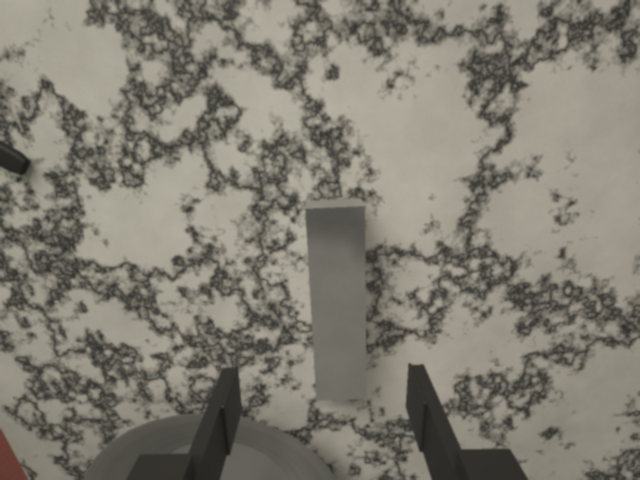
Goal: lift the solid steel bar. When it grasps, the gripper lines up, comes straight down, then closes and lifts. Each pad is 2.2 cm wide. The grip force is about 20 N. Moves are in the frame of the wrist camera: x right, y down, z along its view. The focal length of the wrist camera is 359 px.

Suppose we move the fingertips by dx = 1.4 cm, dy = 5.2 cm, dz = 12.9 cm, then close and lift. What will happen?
It swings in the fingers, since they grip too far from its center of mass.

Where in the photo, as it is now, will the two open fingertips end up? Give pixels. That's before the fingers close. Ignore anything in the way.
[294, 386] and [384, 384]

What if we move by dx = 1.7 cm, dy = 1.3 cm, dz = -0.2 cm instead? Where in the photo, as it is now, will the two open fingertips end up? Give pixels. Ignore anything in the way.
[280, 420] and [449, 417]
